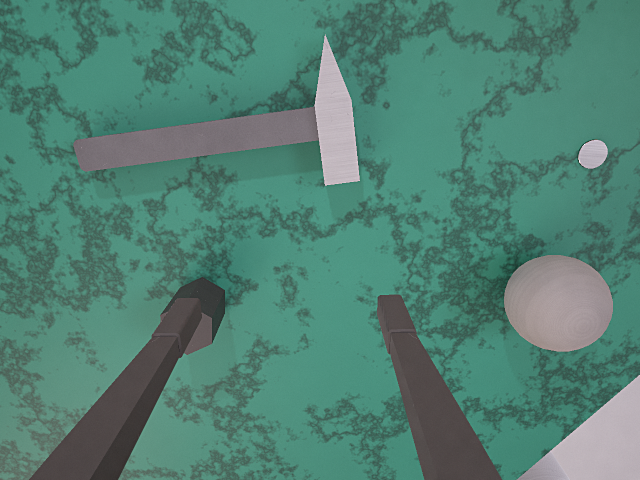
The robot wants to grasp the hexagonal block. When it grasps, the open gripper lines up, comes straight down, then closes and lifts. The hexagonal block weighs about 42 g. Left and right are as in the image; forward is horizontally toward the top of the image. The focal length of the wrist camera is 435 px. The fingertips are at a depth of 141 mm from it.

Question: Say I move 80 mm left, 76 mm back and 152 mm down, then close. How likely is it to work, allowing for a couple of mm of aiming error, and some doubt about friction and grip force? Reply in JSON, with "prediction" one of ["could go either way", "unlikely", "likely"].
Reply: {"prediction": "could go either way"}

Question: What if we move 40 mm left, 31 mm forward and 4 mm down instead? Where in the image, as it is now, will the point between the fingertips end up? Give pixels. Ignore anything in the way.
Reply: [157, 212]

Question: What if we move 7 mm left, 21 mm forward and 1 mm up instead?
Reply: [264, 248]

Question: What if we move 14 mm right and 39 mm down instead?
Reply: [328, 263]

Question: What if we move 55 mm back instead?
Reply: [292, 443]

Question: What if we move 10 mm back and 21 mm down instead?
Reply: [293, 305]

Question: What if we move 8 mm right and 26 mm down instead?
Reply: [314, 275]

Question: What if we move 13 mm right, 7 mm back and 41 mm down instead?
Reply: [325, 277]

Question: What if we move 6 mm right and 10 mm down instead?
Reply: [308, 293]
